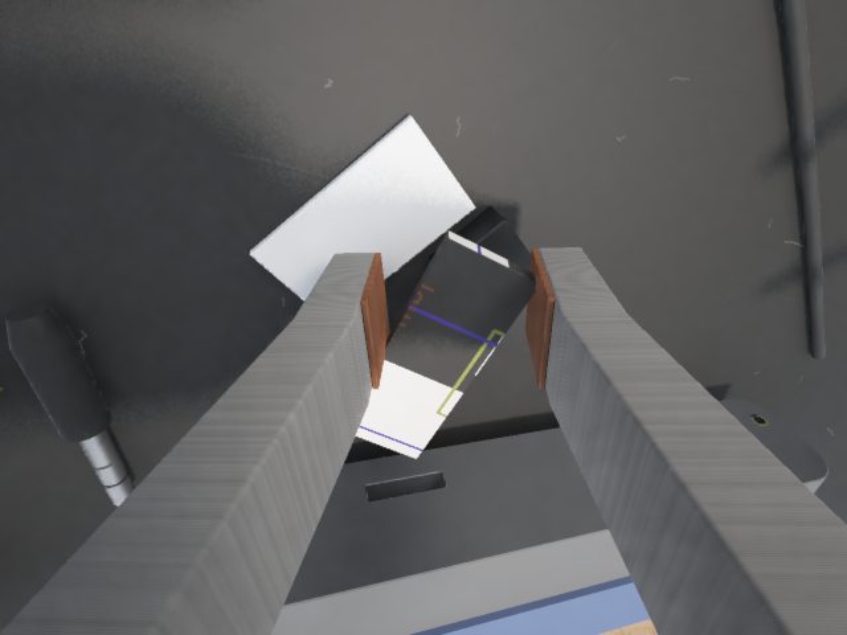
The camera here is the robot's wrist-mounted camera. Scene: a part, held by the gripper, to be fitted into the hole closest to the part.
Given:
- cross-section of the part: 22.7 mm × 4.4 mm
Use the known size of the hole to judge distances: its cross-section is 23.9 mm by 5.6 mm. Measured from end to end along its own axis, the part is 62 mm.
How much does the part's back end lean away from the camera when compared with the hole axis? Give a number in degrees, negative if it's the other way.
0
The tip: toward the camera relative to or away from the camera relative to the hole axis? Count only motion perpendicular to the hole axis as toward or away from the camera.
toward
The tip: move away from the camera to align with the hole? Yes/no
yes
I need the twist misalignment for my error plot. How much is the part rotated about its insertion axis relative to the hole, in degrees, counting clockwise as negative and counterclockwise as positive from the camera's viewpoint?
-18°
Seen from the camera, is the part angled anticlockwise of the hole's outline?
No
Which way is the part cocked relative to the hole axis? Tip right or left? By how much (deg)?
left, 23 deg
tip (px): x=379, y=438
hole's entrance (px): x=406, y=485
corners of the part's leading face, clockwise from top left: x=342, y=418, x=416, y=447, x=415, y=459, x=339, y=430
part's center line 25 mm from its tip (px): x=419, y=375
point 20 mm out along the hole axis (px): x=409, y=440
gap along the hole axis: 0.022 m
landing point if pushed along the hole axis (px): x=378, y=490
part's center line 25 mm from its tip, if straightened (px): x=380, y=368
